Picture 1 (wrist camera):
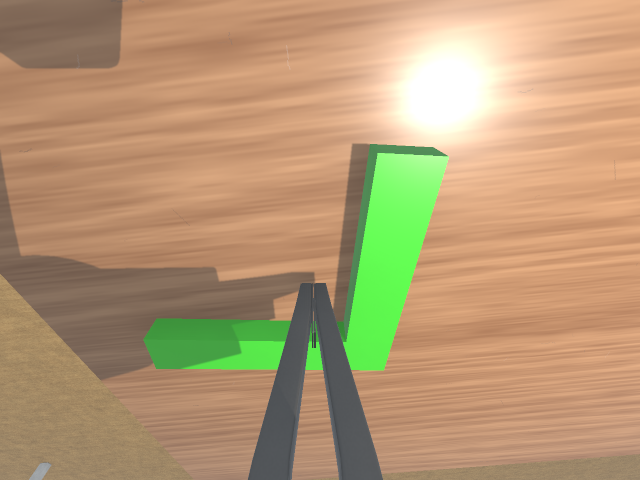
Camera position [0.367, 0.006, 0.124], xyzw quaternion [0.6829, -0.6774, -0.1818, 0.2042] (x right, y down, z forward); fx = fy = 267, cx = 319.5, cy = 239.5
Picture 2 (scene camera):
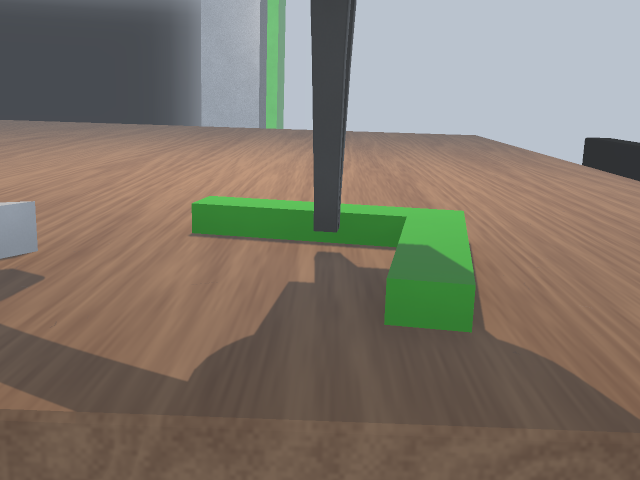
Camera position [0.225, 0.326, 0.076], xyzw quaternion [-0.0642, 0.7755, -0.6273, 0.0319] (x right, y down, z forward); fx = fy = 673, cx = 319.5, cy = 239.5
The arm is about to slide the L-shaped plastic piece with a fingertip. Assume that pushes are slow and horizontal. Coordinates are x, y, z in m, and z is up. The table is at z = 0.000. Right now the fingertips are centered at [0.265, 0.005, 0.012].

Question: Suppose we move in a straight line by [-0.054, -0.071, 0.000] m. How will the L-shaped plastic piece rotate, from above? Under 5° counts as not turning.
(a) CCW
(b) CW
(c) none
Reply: b

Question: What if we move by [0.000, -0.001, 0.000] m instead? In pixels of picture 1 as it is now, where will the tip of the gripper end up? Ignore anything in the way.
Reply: [315, 290]

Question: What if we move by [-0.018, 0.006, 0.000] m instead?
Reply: [302, 313]

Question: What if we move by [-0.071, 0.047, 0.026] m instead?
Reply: [236, 407]

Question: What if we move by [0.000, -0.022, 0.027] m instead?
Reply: [359, 329]
